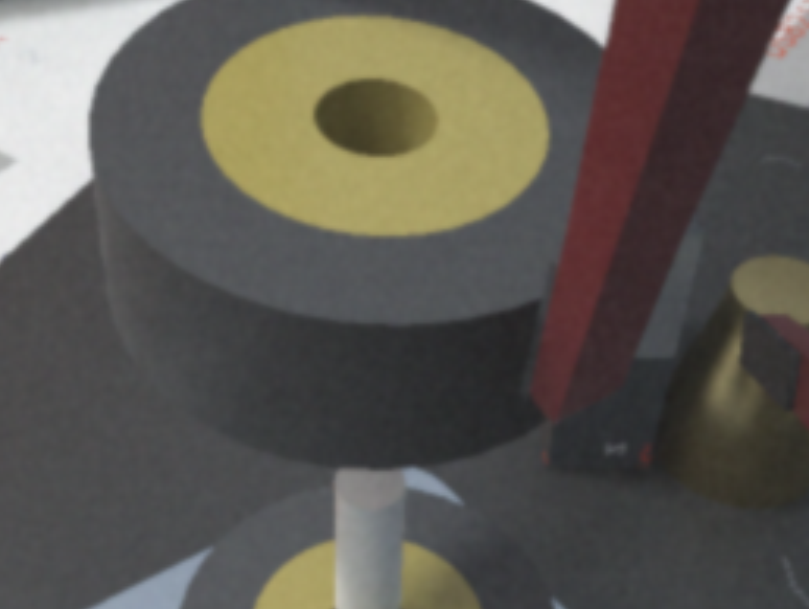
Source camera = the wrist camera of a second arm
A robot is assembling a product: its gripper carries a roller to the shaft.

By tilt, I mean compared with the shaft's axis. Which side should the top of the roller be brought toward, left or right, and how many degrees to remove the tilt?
Left, 3°
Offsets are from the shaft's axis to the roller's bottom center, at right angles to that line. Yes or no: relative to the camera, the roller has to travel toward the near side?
Yes
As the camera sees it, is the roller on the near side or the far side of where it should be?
the far side
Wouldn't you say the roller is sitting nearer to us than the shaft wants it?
No
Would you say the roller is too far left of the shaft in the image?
Yes
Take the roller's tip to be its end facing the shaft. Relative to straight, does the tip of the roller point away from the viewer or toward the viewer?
away
